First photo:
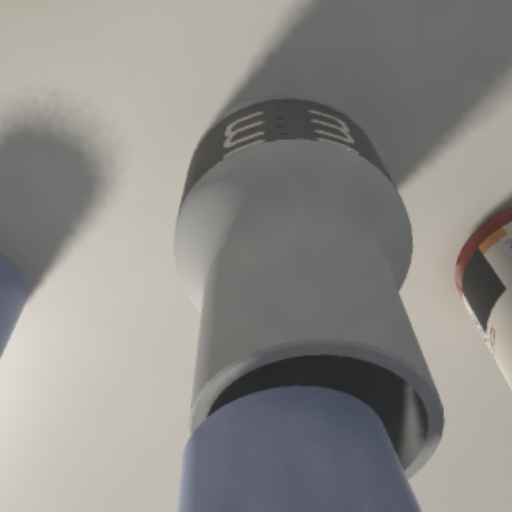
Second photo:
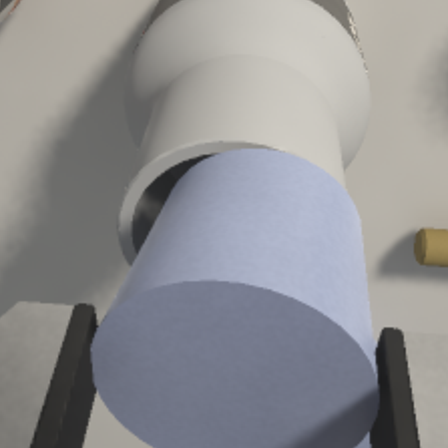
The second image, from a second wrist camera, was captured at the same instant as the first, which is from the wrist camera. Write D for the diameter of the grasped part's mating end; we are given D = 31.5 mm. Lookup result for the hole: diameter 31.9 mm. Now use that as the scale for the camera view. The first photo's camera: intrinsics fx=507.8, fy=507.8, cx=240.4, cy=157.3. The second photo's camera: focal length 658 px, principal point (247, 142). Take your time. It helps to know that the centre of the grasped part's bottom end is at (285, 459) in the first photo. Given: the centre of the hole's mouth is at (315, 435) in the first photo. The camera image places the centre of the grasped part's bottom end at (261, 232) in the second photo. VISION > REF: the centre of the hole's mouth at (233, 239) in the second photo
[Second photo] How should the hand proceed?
Swing the grasped part's rear end 6° right, pivoting on its leading end. Move the grasped part 0.0042 m left and 0.0032 m to the far side. Then slide it straight in.
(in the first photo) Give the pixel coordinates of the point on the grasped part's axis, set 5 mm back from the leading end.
(291, 495)
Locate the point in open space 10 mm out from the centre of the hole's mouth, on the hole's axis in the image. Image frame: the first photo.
(325, 509)
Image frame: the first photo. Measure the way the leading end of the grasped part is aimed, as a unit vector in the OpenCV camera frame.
[-0.09, -0.43, 0.90]
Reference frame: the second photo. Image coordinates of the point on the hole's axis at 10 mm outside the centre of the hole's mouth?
(229, 284)
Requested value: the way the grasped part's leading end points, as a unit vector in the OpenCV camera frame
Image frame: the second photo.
[0.14, -0.52, 0.84]
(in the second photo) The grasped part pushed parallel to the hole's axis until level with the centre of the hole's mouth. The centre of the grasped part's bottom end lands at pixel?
(262, 225)
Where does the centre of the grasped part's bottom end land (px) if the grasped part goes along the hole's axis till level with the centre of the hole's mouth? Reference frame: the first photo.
(284, 448)
